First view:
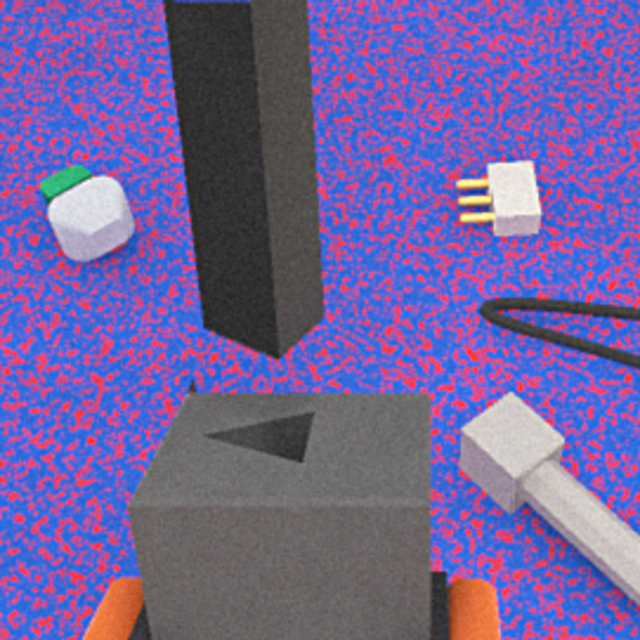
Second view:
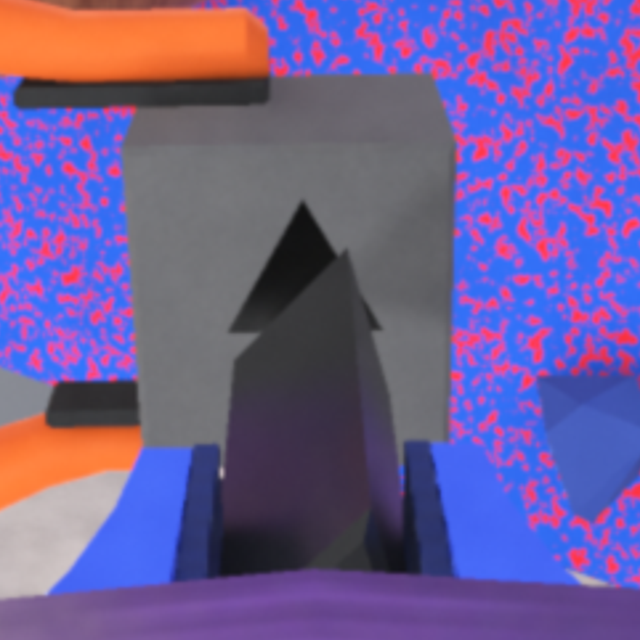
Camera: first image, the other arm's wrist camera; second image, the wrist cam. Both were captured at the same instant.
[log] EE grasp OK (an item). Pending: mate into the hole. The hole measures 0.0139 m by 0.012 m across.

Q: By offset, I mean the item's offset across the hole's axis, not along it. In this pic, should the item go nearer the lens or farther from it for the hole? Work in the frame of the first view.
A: Nearer
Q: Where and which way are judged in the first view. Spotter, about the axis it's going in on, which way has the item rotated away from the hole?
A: Clockwise
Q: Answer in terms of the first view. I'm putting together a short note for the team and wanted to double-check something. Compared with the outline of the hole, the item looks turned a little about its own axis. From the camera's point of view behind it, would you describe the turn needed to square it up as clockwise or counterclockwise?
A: Counterclockwise
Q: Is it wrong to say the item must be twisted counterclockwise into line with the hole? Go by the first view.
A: No
